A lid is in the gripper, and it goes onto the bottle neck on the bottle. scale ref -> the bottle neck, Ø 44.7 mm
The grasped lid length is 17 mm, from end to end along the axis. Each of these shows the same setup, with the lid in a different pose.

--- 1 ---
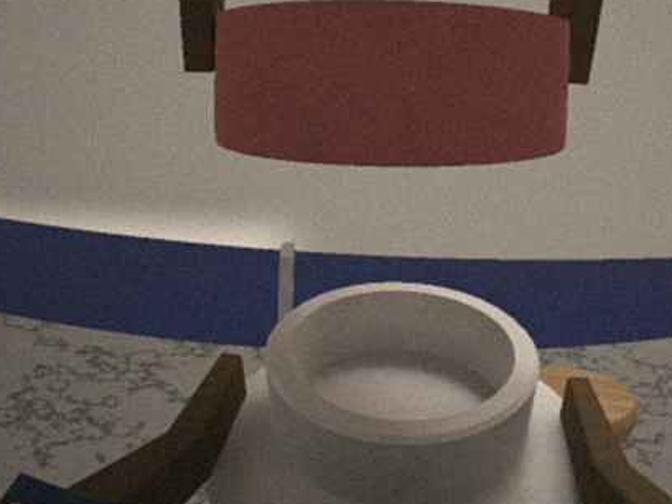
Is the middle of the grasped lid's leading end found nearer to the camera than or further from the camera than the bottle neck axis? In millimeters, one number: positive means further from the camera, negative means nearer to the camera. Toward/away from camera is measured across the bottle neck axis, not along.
+3
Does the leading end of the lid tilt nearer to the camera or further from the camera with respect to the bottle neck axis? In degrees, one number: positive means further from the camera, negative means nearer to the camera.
-8
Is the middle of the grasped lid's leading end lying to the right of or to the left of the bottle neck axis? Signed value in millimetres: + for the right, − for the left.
-3

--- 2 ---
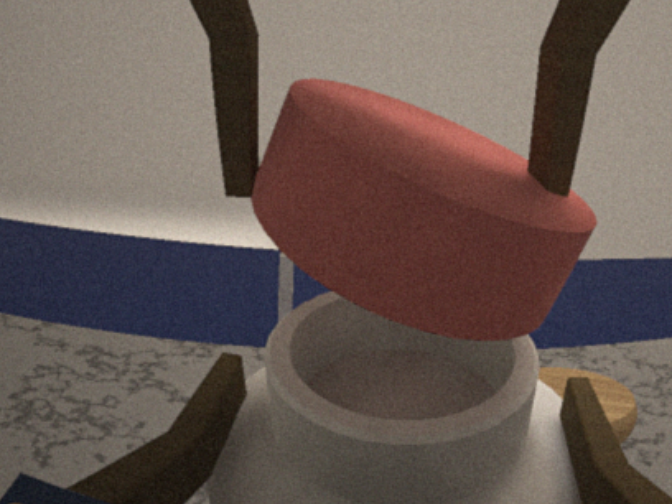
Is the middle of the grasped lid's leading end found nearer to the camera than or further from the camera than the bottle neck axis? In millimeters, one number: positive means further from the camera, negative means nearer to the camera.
+6
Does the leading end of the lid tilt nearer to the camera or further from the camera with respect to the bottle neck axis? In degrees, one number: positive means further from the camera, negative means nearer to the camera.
-2
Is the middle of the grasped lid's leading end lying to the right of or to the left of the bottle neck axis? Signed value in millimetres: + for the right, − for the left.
-1

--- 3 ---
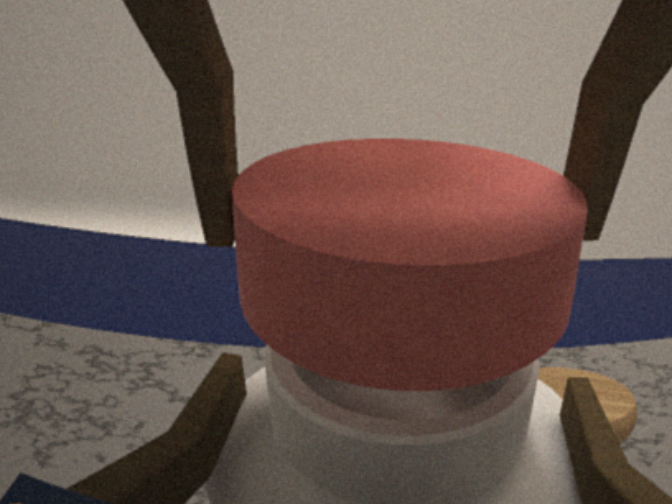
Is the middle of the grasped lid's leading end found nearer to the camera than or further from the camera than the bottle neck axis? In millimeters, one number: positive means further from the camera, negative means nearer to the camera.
0
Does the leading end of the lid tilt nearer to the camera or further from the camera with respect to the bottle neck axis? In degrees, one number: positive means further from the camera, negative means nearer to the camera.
0
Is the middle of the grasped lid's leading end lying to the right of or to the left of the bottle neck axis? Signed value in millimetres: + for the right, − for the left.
0

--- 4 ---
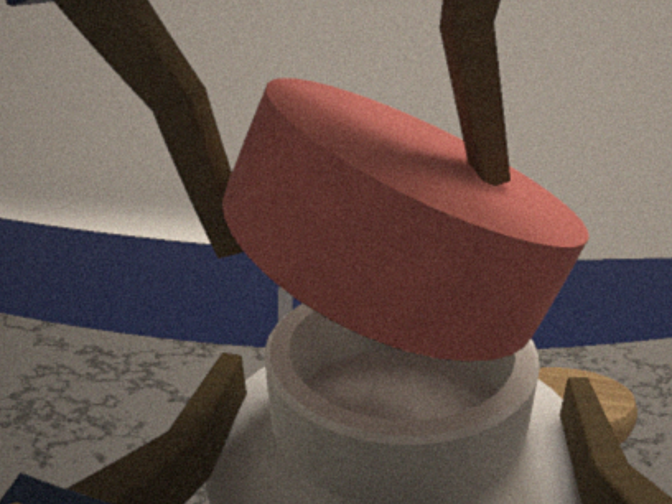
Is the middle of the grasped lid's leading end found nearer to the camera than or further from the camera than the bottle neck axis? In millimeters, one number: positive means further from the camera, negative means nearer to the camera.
+1
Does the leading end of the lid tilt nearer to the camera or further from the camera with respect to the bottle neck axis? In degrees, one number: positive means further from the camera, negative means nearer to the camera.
-3
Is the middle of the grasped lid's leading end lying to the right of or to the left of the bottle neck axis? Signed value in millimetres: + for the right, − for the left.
-3
